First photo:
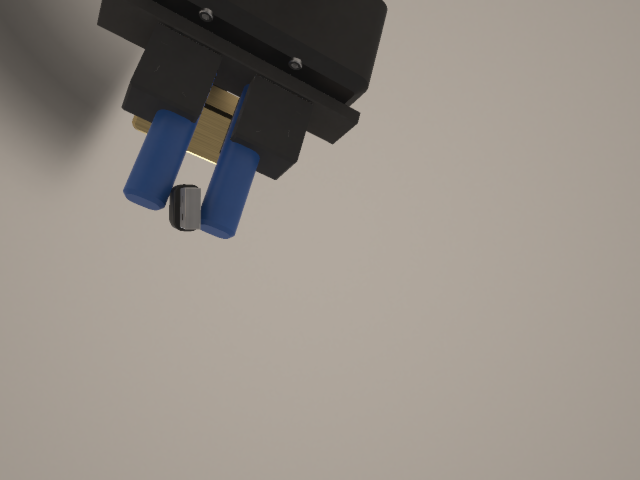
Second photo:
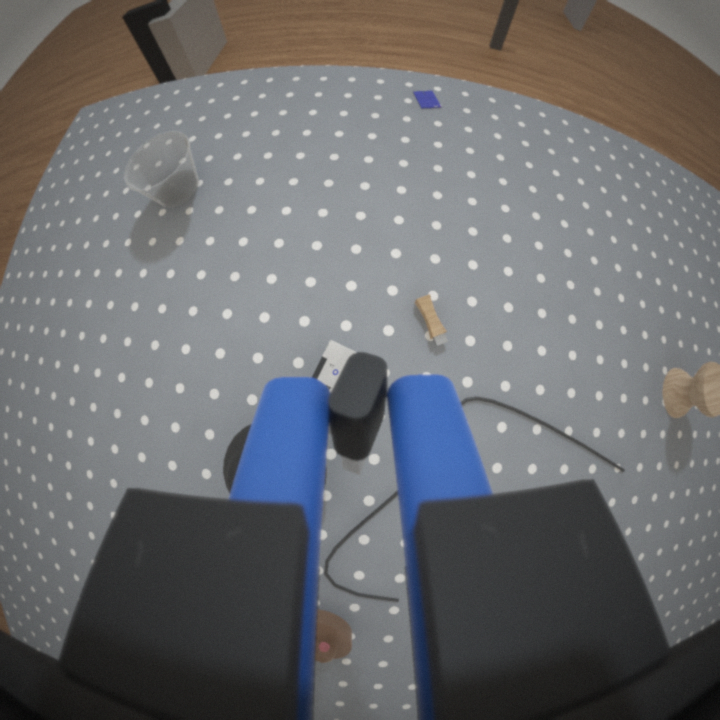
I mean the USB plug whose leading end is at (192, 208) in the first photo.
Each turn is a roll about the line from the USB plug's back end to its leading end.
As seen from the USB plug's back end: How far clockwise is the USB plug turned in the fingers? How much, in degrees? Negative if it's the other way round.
22
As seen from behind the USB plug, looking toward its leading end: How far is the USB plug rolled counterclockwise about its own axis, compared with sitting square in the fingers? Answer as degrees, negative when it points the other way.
-22
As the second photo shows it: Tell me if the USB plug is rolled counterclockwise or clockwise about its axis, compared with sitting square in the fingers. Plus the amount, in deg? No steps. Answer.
22° clockwise
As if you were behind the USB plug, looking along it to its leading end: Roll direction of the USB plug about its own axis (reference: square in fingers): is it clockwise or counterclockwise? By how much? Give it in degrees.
22° clockwise
